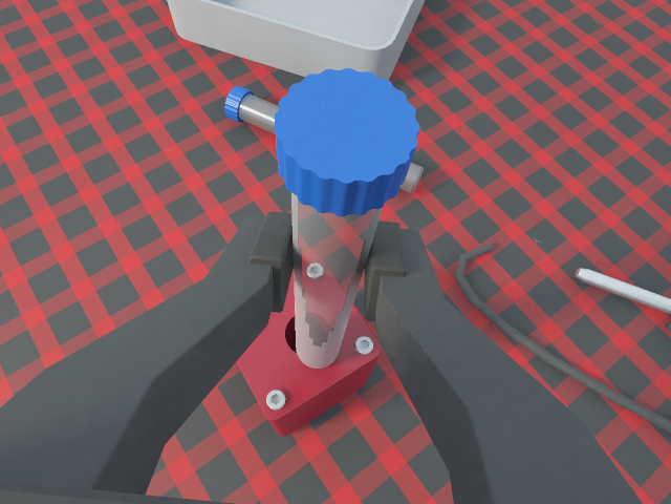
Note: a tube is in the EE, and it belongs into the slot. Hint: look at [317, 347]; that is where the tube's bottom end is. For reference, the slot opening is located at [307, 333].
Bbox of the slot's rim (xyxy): [285, 311, 330, 355]
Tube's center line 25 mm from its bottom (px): [320, 326]
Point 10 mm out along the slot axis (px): [307, 324]
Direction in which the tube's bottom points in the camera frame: [-0.06, 0.43, 0.90]
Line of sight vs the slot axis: 17°
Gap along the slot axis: 0.4 mm
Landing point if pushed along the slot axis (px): [317, 347]
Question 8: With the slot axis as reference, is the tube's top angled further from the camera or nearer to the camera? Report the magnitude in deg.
1° nearer
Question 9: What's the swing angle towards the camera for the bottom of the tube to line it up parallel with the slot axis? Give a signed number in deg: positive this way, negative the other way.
1
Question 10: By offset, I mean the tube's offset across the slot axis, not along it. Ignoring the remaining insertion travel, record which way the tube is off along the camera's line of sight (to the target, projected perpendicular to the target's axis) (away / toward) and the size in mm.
Toward, 5.3 mm
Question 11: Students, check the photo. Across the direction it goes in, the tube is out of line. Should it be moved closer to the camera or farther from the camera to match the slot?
Farther
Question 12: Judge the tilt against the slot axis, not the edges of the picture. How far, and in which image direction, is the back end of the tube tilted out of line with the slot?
2° to the right
